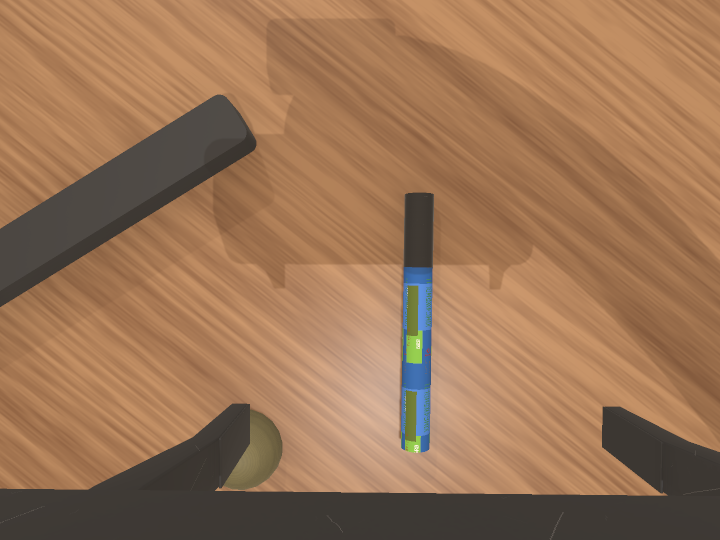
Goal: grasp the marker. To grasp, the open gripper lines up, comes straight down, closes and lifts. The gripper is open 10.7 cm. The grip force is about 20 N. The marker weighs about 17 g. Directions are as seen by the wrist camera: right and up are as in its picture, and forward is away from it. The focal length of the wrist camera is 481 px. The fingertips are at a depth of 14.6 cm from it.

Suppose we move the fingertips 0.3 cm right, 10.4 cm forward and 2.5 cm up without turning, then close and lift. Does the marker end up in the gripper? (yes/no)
no
